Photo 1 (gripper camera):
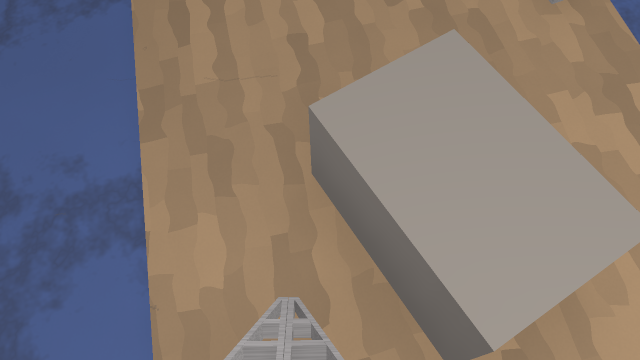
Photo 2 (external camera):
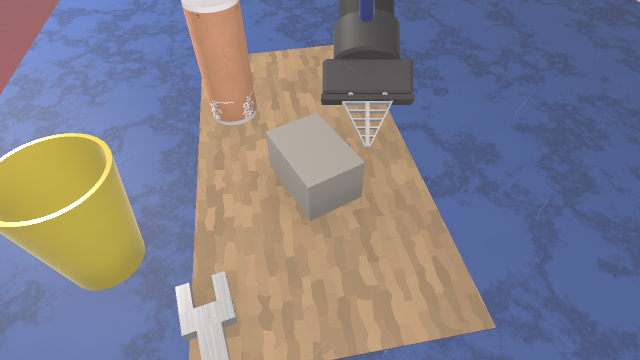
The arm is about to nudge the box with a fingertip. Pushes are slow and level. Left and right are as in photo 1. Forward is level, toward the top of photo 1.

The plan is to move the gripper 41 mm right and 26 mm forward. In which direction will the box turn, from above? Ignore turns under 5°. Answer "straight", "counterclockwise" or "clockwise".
straight
